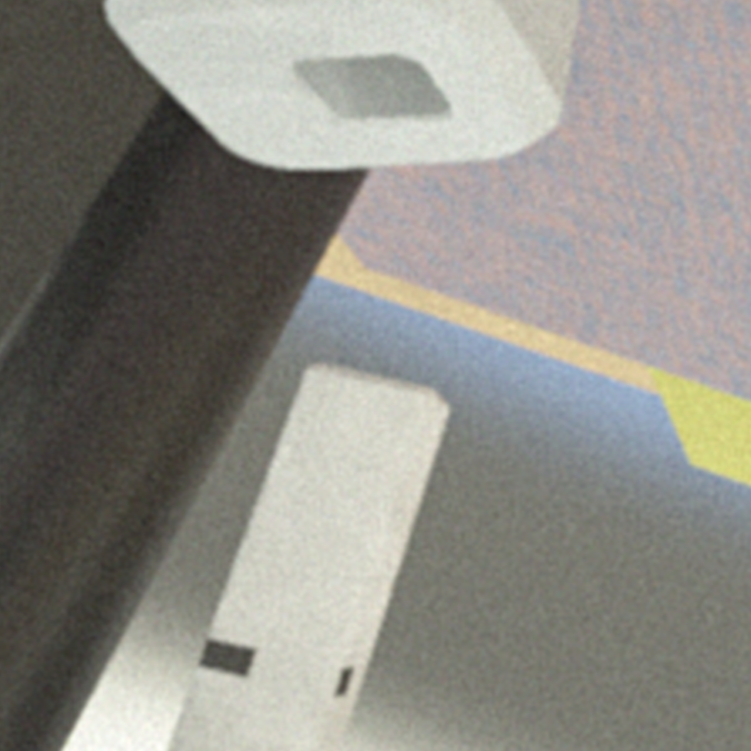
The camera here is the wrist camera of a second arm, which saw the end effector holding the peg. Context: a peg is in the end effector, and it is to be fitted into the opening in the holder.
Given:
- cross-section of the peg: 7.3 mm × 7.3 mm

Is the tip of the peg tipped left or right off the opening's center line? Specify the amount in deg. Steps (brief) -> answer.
Tip at x=382, y=382
10 mm back along its center line: x=315, y=577
If it were straight, that would be at x=340, y=576
The difference has a component of 24.0 px left
At about 19.72 px/mm, that's 24.0 / 19.72 = 1.2 mm
Its rear end leans asin(1.2 / 10) = 7° that way, so its tip points right
Answer: Right, 7 deg
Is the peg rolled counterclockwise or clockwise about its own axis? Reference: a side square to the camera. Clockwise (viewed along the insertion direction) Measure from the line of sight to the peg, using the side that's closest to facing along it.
Counterclockwise
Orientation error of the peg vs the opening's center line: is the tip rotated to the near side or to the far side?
Near side
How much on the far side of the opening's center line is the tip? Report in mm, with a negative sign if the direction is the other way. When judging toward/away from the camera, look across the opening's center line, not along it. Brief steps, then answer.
Tip at x=382, y=382, opening at x=372, y=91
Gap along the axis ≈ 18.5 mm
Pushed straight in, it lands at x=446, y=88
Its miss has a component of 14.7 px to the near side
Scale that way ≈ 7.31 px/mm
Offset = 14.7 / 7.31 = 2.0 mm
Answer: -2.0
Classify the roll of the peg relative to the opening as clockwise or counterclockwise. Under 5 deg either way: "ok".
Clockwise
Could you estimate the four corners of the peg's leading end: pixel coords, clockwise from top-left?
x=315, y=361, x=429, y=387, x=445, y=400, x=338, y=376
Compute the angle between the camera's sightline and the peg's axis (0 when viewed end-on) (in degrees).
86 deg
